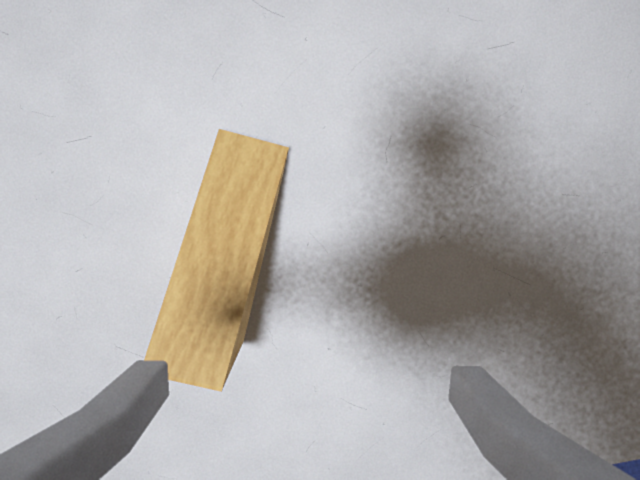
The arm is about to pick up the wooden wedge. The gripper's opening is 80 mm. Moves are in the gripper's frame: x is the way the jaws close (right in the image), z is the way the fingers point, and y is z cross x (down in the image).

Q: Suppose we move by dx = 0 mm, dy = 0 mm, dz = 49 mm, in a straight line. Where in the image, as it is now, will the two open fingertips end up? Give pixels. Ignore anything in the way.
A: (217, 313) and (405, 316)

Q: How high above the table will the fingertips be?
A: 28 mm

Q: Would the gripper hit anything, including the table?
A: Yes
